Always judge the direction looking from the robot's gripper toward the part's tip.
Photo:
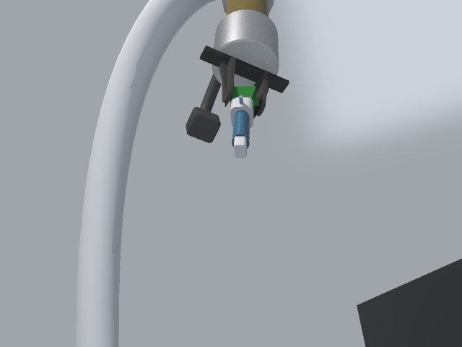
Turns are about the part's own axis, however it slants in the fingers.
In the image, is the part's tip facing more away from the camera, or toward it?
toward
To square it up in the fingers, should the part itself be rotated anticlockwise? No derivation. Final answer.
yes
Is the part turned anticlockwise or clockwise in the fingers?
clockwise
